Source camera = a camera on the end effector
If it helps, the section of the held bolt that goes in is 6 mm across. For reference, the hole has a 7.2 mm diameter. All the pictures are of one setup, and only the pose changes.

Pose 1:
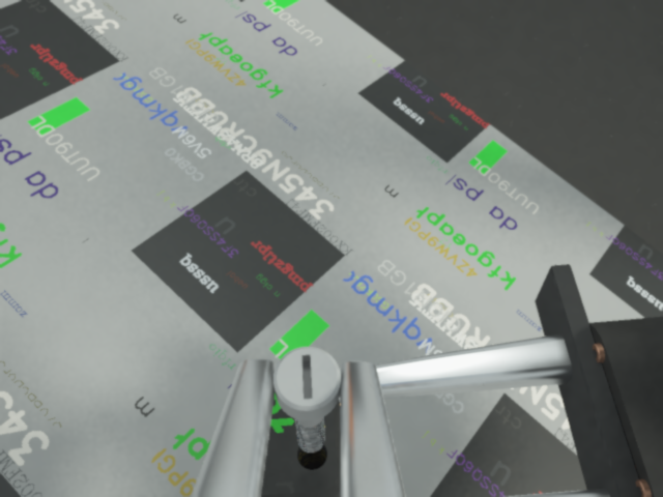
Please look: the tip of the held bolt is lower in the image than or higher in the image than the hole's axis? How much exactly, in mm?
0.0 mm
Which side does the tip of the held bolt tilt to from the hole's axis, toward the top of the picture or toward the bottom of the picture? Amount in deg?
0°
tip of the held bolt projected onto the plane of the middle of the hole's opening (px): (312, 454)
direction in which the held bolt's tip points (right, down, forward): [-0.01, 0.55, 0.84]

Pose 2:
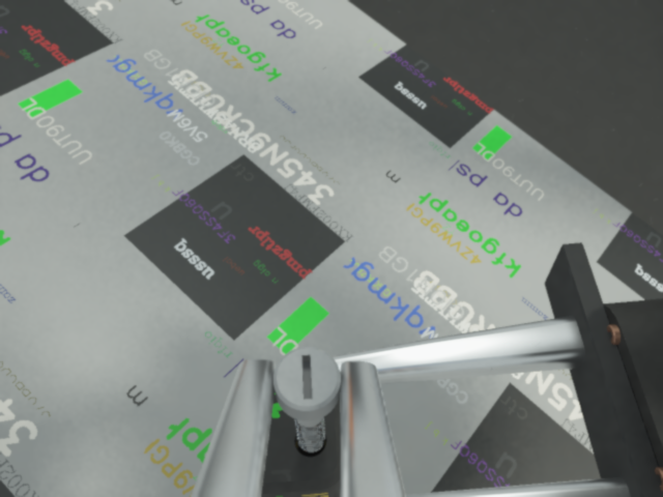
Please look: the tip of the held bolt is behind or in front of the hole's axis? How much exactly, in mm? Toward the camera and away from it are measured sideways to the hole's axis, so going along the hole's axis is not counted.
0.1 mm in front
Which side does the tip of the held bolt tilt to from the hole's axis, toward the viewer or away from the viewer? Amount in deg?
0°
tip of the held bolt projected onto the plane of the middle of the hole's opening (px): (311, 441)
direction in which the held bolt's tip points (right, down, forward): [-0.01, 0.54, 0.84]

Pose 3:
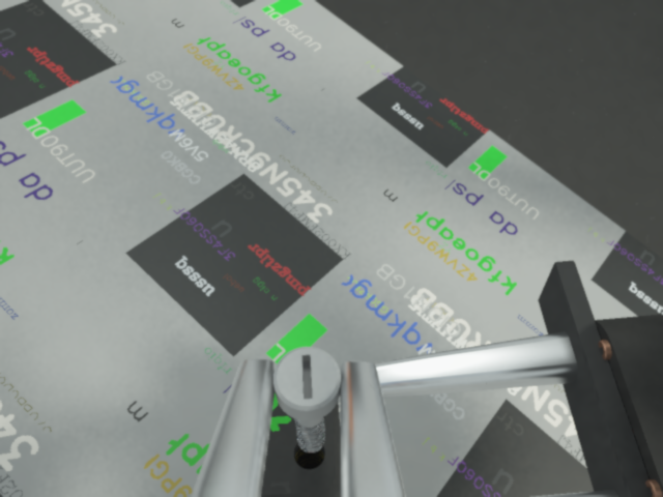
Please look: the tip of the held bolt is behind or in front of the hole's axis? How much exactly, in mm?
1.1 mm behind
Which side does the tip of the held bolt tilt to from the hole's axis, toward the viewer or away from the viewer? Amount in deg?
1° away
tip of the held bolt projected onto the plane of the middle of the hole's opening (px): (311, 448)
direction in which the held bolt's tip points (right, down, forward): [-0.01, 0.55, 0.84]

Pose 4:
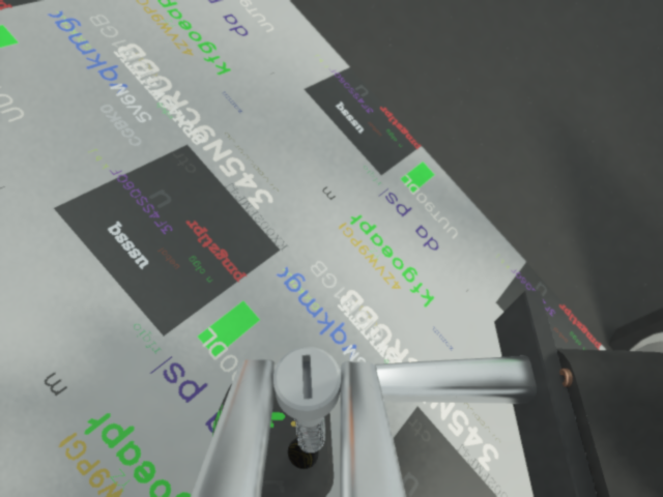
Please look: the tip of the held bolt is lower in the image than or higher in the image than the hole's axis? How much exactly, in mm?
1.7 mm higher
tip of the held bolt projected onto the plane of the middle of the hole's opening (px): (305, 445)
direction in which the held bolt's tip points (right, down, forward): [-0.01, 0.55, 0.84]

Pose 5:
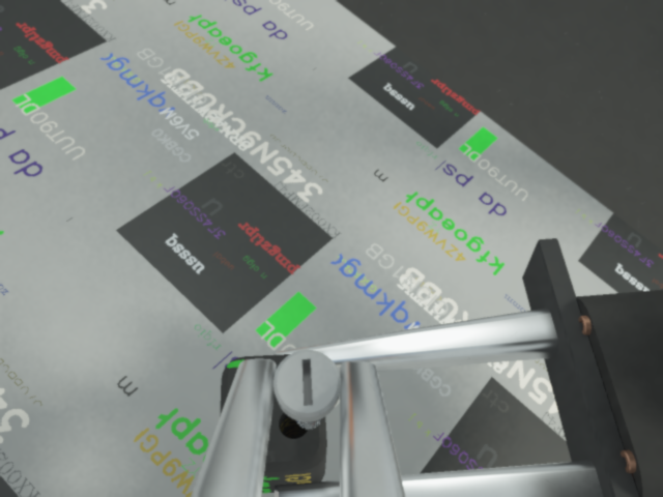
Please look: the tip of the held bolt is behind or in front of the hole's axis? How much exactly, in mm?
0.4 mm in front
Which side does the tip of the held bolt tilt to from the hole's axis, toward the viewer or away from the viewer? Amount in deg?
9° away
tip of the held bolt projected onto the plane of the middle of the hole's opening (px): (309, 424)
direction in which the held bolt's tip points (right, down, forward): [-0.02, 0.40, 0.91]

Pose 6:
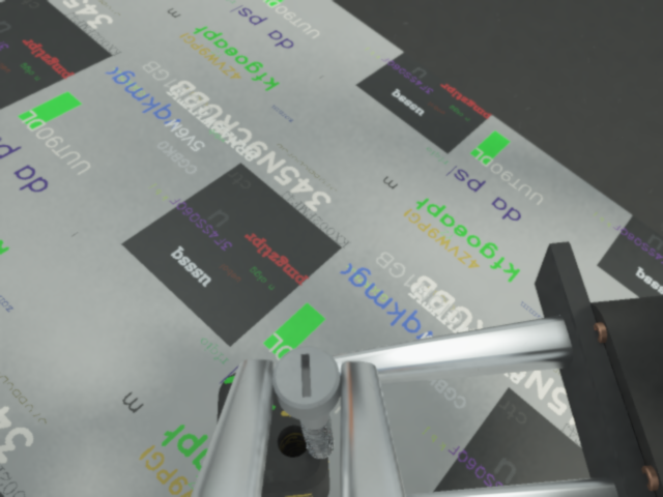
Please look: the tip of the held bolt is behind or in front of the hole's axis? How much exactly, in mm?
2.6 mm in front
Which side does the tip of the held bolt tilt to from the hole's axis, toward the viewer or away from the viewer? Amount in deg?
2° toward
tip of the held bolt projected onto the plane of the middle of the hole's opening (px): (321, 447)
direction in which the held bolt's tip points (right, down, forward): [0.05, 0.58, 0.81]

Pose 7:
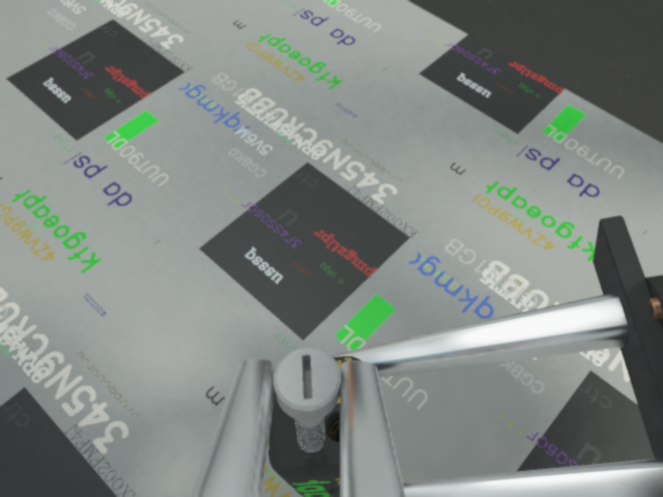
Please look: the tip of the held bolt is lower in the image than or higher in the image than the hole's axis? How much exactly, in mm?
4.6 mm lower
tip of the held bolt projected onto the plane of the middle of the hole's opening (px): (317, 447)
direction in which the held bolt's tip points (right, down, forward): [-0.01, 0.55, 0.84]
